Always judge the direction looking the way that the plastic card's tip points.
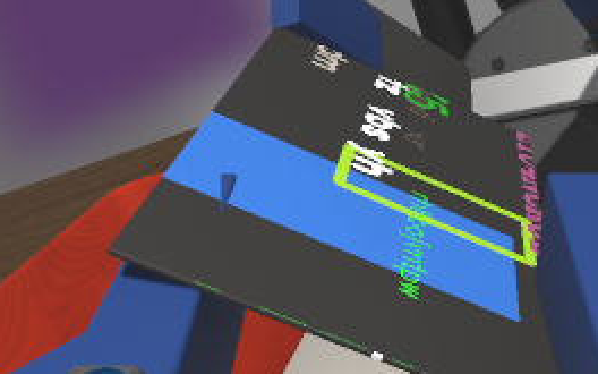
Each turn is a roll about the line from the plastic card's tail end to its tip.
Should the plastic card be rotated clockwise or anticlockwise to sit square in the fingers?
Anticlockwise
